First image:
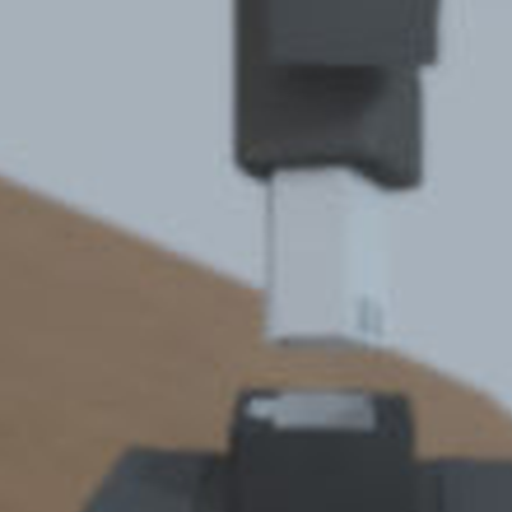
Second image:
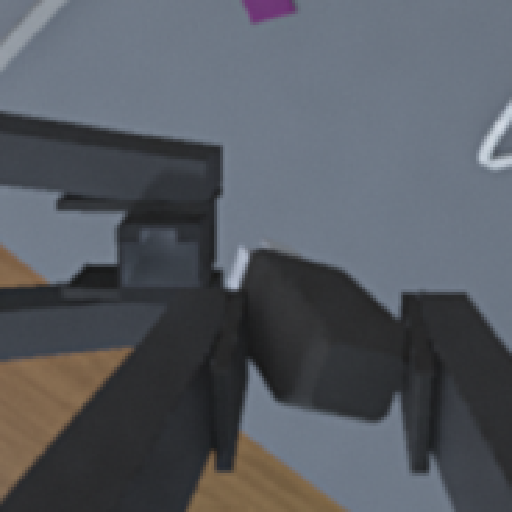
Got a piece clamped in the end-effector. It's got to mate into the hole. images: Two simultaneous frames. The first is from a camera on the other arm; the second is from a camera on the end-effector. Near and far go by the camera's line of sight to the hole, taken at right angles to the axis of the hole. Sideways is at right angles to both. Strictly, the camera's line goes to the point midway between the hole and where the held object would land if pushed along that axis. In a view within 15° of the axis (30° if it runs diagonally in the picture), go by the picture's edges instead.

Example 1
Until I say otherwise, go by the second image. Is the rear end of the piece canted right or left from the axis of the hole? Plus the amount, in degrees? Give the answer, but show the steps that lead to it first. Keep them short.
Tip at (266, 272)
30 mm back along its center line: (315, 331)
If it were straight, that would be at (253, 342)
The difference has a component of 54.6 px right
At about 7.18 px/mm, that's 54.6 / 7.18 = 7.6 mm
Its rear end leans asin(7.6 / 30) = 15° that way, so its tip points left
Answer: Right, 15 degrees
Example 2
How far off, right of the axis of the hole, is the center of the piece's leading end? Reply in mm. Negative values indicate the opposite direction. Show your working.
Tip at (266, 272), hole at (159, 264)
Gap along the axis ≈ 2.0 mm
Pushed straight in, it lands at (267, 269)
Its miss has a component of 103.4 px right
Scale that way ≈ 5.9 px/mm
Offset = 103.4 / 5.9 = 17.5 mm
Answer: 17.5
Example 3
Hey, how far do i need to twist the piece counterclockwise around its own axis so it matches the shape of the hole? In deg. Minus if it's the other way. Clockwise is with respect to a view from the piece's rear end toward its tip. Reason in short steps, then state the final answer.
Across its tip, its midline runs from (258, 297) to (274, 248)
Matched to the hole, that would run from (266, 298) to (266, 247)
So it's rolled about 19° clockwise
Answer: 19
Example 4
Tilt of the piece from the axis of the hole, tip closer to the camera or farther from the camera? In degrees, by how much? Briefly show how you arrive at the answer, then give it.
Tip at (266, 272)
30 mm back along its center line: (315, 331)
If it were straight, that would be at (253, 342)
The difference has a component of 27.4 px closer to the camera
At about 6.69 px/mm, that's 27.4 / 6.69 = 4.1 mm
Its rear end leans asin(4.1 / 30) = 8° that way, so its tip points farther from the camera
Answer: Farther, 8 degrees
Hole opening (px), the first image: (323, 410)
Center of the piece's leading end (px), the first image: (333, 343)
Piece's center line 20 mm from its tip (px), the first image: (330, 126)
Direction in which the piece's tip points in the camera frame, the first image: [0.01, 1.00, 0.05]
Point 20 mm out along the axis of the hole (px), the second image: (138, 306)
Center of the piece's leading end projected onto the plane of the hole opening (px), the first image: (333, 365)
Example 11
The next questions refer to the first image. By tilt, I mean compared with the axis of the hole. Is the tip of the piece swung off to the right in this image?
Yes.
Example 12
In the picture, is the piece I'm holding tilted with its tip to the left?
No
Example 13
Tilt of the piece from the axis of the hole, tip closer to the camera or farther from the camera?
Closer
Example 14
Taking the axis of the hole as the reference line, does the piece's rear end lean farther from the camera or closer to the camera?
Farther
